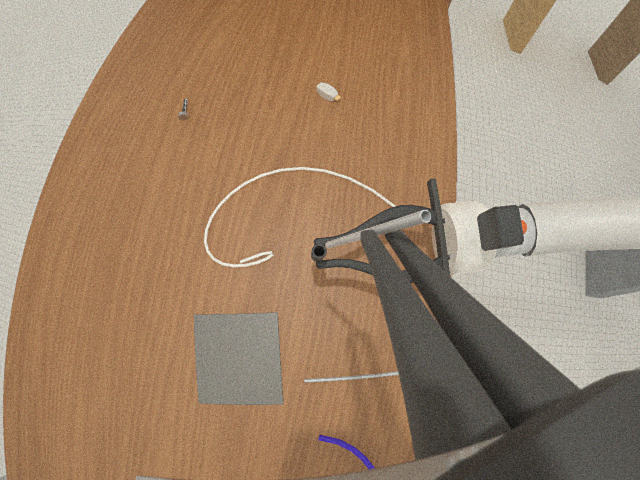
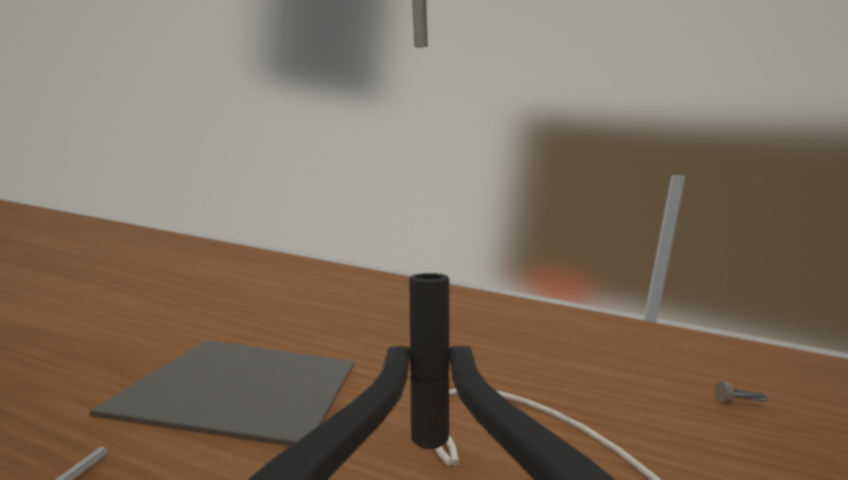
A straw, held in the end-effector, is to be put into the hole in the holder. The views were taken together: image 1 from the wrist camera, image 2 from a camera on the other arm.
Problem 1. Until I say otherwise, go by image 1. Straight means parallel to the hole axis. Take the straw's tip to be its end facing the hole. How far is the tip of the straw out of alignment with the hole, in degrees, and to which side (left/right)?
13.3 degrees, left
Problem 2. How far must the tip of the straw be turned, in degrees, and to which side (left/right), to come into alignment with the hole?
13.3 degrees, right
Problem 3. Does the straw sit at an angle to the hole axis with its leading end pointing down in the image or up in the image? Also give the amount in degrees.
up, 0.5°
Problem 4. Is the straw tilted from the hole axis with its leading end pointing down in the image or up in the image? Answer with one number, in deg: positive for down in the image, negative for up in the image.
-0.5
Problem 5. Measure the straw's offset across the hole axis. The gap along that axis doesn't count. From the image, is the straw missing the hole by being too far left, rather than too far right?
No
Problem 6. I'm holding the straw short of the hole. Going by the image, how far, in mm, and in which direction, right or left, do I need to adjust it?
3 mm, left
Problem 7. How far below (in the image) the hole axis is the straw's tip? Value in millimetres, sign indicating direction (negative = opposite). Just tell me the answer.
2
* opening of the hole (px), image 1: [319, 251]
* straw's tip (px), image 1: [328, 244]
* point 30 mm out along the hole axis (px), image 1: [320, 247]
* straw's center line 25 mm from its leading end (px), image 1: [342, 240]
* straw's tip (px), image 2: [421, 46]
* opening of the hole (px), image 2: [429, 276]
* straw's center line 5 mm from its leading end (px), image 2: [420, 27]
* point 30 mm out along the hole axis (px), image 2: [428, 180]
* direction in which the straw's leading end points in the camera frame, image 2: [0.04, 0.94, 0.35]
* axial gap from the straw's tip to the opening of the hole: 68 mm
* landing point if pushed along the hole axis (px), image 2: [422, 278]
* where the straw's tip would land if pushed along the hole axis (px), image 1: [323, 253]
